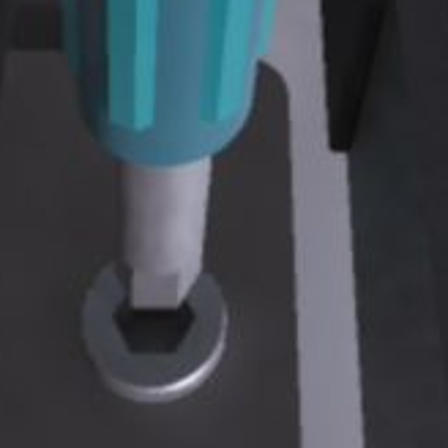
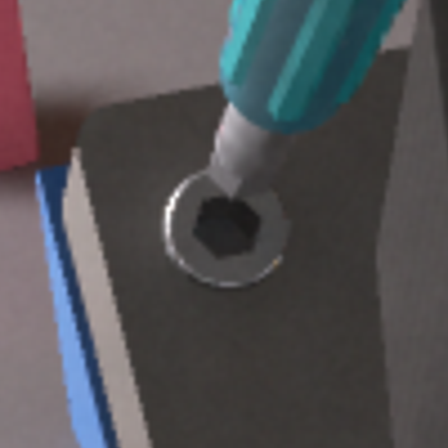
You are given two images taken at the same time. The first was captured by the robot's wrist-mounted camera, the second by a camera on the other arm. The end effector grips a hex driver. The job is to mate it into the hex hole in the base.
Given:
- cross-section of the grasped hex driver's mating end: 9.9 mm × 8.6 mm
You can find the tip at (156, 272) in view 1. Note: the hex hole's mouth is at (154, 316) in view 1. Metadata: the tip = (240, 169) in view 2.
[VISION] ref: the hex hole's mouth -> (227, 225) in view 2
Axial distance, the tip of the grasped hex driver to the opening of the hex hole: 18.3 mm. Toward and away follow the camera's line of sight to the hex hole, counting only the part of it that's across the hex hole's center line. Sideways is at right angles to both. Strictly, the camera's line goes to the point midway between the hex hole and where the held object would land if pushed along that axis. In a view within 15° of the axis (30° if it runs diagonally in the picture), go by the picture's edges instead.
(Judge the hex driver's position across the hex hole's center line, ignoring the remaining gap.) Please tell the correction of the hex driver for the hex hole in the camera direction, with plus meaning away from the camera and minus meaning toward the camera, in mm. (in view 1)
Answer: +2.8 mm

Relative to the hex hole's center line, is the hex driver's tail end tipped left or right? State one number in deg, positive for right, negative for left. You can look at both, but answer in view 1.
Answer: 0
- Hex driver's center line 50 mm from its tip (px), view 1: (167, 16)
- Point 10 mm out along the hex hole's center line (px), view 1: (155, 281)
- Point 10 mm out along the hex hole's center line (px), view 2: (237, 205)
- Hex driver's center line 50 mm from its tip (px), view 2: (299, 37)
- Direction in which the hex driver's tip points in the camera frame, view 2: [-0.13, 0.26, 0.96]
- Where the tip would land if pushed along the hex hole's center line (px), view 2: (223, 208)
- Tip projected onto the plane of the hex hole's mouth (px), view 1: (153, 338)

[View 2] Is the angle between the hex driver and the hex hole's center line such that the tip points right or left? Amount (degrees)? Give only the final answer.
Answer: 0°
